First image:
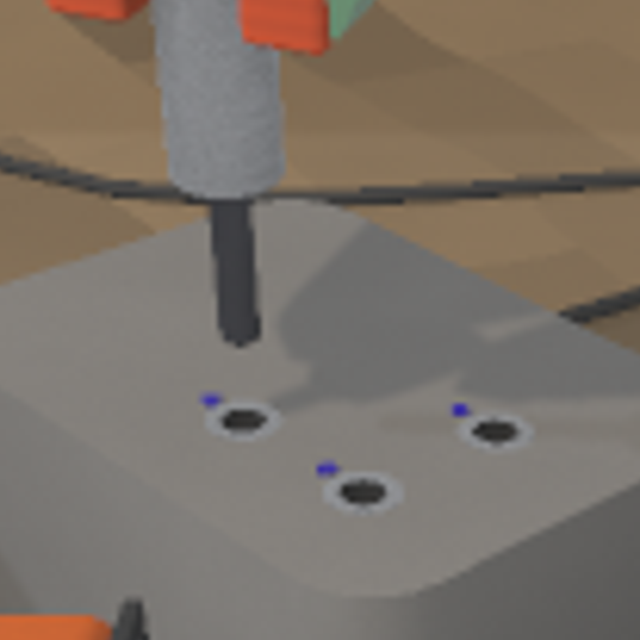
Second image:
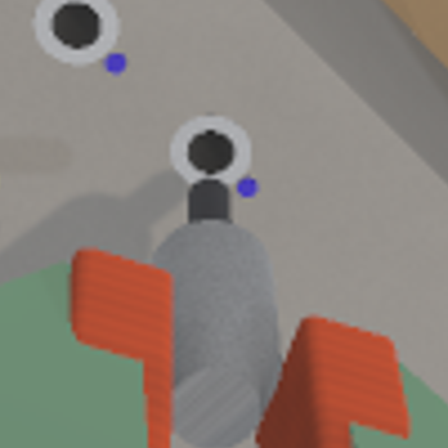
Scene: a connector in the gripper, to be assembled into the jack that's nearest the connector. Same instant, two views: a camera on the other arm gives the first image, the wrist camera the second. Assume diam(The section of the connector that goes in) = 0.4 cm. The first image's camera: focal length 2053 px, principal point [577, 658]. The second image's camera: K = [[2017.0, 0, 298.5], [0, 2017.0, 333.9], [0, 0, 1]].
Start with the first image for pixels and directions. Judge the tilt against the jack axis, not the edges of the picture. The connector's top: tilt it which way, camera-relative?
Away from the camera.
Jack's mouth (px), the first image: [243, 420]
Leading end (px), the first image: [240, 339]
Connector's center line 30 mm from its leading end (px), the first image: [217, 46]
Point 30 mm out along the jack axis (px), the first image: [233, 135]
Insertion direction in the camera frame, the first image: [-0.07, 0.81, 0.59]
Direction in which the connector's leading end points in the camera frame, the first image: [-0.04, 0.76, 0.65]
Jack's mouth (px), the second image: [211, 152]
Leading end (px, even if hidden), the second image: [208, 195]
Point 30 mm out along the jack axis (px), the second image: [203, 308]
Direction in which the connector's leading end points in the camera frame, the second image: [-0.05, -0.45, 0.89]
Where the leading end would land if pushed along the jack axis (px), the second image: [211, 152]
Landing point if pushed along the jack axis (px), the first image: [243, 420]
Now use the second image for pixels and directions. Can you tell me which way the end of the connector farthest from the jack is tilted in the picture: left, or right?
Right
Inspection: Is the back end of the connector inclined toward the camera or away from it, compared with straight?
The back end is inclined 4° toward the camera.
